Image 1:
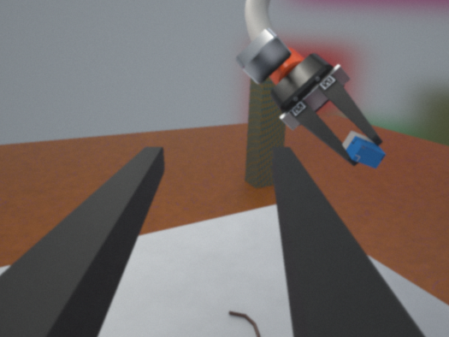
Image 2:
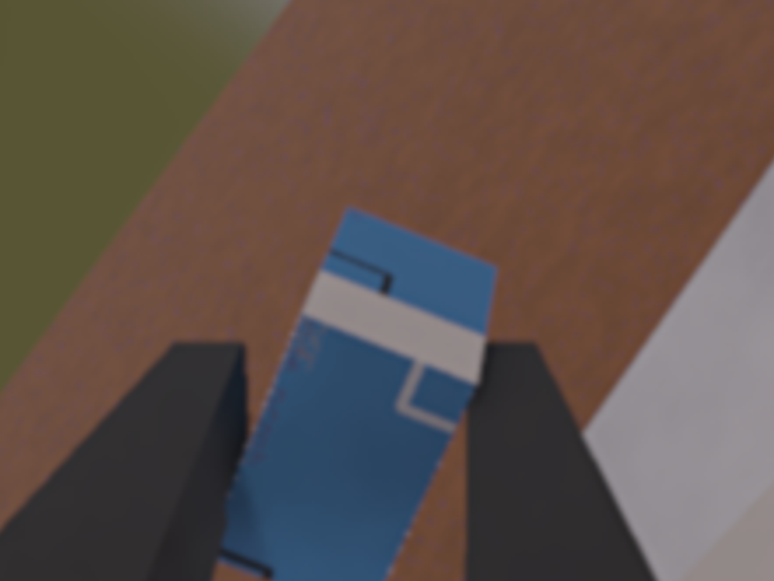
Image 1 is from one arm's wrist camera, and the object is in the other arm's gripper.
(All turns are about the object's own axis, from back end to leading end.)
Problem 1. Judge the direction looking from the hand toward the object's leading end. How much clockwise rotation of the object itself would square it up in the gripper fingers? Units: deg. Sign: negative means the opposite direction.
-22
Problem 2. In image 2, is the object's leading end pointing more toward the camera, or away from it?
Away
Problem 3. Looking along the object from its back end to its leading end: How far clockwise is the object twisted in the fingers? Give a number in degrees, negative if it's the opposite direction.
22
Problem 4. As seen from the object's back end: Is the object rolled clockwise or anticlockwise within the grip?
Clockwise
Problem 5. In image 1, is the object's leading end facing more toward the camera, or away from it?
Toward
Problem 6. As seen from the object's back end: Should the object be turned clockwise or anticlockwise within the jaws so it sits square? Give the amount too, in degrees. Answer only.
22° anticlockwise
